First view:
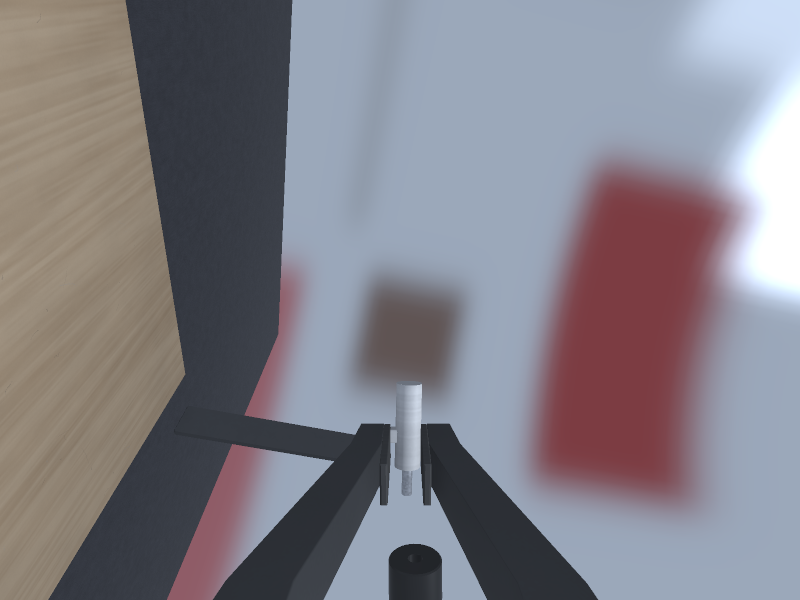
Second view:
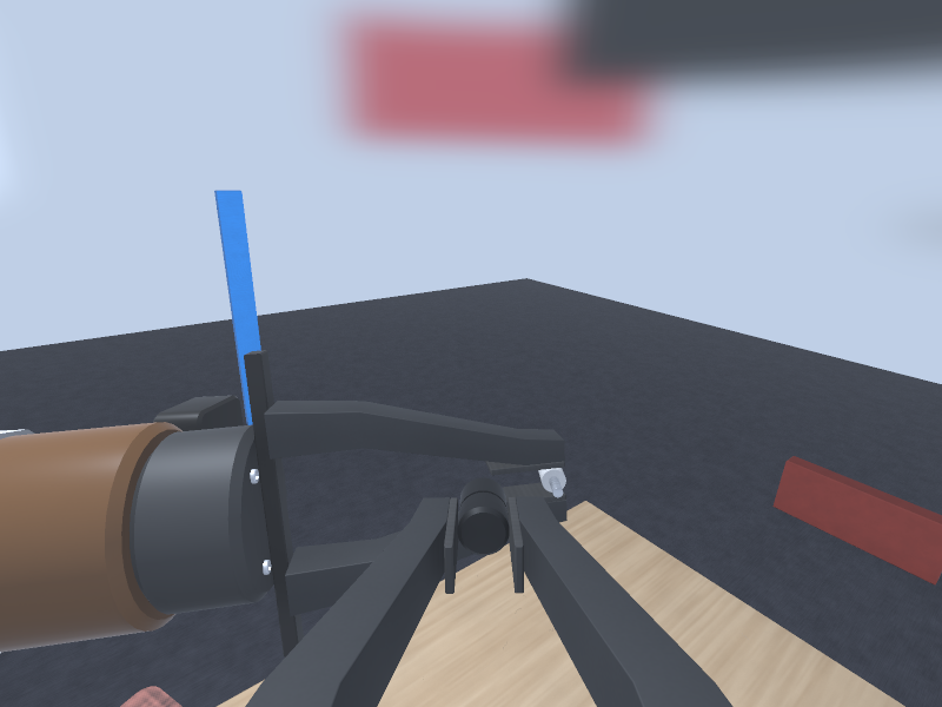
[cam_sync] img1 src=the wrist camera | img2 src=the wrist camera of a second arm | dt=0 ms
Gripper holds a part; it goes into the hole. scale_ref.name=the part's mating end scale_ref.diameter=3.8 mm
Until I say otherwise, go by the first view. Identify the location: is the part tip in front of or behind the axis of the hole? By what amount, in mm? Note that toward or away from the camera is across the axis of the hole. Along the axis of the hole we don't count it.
Behind, 27.3 mm
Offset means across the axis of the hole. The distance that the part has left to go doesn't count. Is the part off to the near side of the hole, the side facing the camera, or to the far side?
far
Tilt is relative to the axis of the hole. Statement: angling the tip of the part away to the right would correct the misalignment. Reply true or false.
true
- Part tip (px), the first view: (406, 493)
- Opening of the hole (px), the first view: (415, 558)
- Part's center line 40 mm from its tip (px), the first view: (409, 383)
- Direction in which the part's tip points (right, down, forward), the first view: [-0.02, 1.00, -0.01]
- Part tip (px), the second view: (558, 493)
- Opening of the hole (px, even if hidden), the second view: (482, 498)
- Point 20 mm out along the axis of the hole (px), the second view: (482, 476)
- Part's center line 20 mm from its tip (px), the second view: (550, 470)
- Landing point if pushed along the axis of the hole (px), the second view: (561, 501)
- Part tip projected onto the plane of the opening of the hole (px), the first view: (406, 512)
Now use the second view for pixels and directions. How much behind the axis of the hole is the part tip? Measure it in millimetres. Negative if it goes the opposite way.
6.0
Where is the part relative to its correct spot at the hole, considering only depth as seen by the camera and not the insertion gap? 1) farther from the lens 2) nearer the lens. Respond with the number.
1
